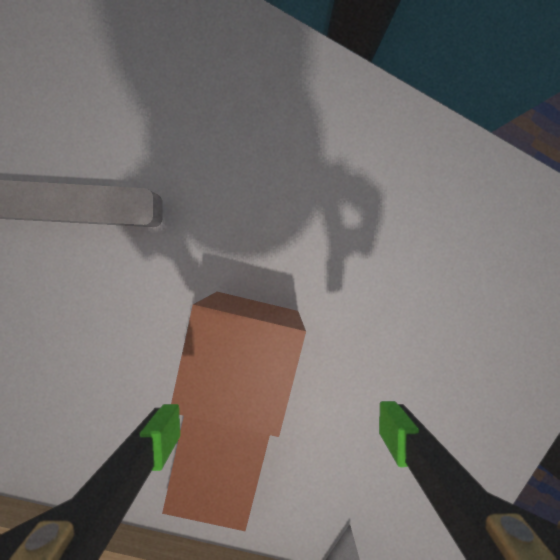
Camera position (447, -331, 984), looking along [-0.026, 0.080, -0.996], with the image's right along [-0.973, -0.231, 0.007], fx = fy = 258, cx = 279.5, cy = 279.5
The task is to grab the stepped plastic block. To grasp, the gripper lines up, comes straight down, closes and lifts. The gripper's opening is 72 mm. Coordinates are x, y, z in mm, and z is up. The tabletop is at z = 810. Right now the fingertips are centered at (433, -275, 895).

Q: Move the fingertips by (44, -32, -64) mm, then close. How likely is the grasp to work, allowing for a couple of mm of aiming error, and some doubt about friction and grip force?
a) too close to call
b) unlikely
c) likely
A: b

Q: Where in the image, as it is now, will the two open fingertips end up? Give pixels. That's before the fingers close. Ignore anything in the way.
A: (159, 287) and (280, 286)
